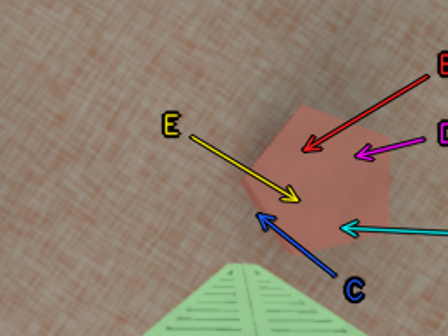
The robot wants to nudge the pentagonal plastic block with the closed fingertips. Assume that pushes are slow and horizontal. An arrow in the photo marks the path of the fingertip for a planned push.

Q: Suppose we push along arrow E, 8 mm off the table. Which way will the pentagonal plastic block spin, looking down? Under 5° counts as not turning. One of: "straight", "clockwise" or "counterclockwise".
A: counterclockwise
